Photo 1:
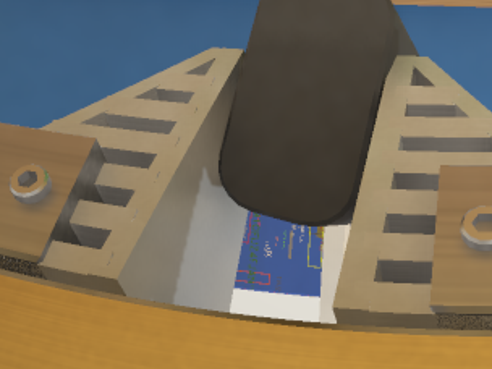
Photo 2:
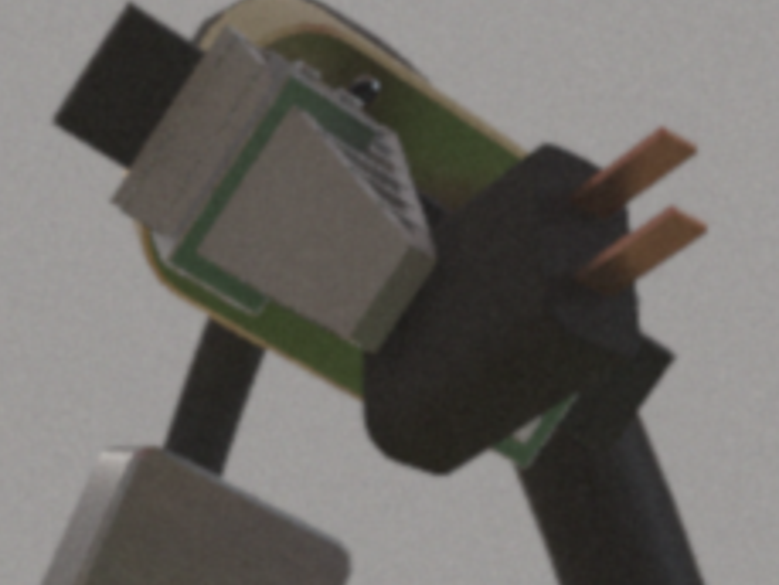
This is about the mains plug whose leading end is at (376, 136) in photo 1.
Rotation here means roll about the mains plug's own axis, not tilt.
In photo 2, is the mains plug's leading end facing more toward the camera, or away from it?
toward
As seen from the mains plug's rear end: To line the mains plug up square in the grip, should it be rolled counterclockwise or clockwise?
counterclockwise
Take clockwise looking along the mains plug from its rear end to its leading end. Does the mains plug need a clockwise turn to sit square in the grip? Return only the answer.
no
